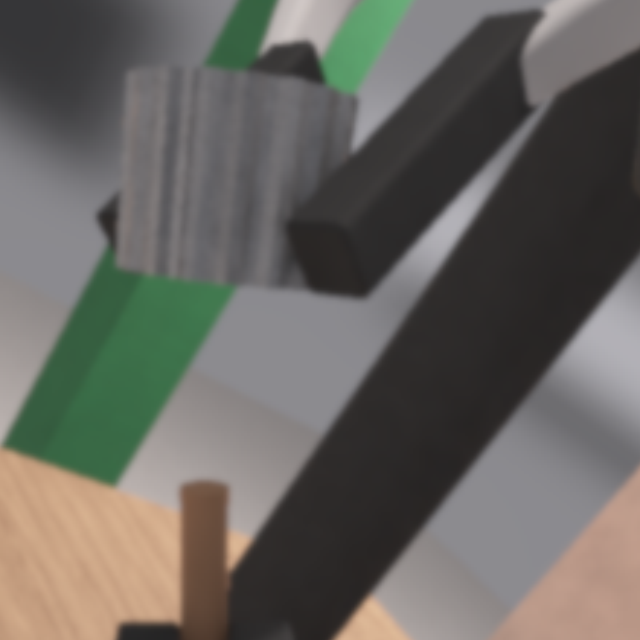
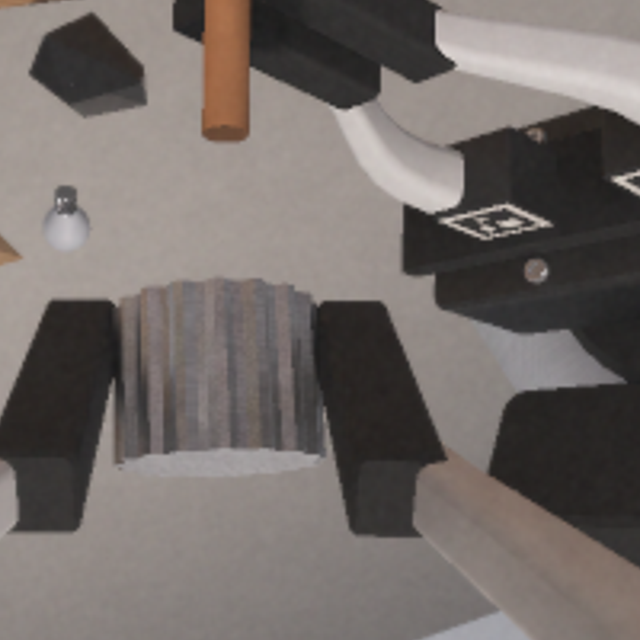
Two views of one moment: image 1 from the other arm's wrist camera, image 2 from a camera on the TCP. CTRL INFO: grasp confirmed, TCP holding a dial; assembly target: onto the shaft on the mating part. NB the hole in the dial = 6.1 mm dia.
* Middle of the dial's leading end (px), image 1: (223, 277)
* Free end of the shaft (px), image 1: (204, 487)
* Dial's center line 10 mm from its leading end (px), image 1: (234, 174)
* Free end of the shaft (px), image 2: (225, 134)
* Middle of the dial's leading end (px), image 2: (214, 309)
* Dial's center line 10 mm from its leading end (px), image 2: (217, 394)
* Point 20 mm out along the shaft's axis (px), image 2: (222, 293)
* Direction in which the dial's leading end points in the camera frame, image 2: [-0.03, -0.96, 0.27]
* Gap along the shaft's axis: 22.7 mm
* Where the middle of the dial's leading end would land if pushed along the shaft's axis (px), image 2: (217, 123)
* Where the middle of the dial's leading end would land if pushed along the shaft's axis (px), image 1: (220, 479)

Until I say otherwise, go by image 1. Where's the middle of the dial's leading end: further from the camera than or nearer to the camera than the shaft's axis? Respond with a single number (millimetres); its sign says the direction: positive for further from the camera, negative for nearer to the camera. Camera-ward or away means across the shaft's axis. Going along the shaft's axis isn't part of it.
+3.1

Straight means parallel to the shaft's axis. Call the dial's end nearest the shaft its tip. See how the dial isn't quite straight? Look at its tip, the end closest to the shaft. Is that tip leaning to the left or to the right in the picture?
Left

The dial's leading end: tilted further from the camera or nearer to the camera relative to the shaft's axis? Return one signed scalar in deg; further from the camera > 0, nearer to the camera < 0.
-1

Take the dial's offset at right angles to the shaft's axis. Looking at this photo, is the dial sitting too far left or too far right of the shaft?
It's sitting too far right.

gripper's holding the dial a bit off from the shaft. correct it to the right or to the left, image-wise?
to the left

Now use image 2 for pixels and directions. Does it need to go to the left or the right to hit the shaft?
right

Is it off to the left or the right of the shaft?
left
